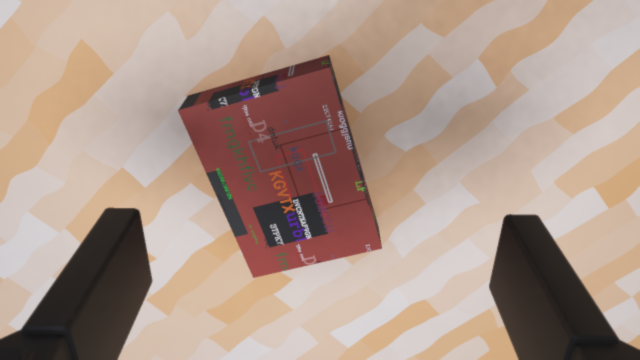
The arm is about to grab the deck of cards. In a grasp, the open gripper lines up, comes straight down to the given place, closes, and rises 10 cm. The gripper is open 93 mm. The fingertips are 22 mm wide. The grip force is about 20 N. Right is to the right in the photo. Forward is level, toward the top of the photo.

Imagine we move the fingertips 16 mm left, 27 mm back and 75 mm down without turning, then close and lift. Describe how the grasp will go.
The fingers miss it, and close on air.

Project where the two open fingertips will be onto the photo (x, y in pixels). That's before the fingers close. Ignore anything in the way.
[173, 192] and [395, 195]

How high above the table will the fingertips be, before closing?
20 mm

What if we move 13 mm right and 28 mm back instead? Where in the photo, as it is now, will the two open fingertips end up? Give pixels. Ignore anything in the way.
[207, 326] and [525, 331]

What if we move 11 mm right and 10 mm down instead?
[196, 226] and [524, 231]
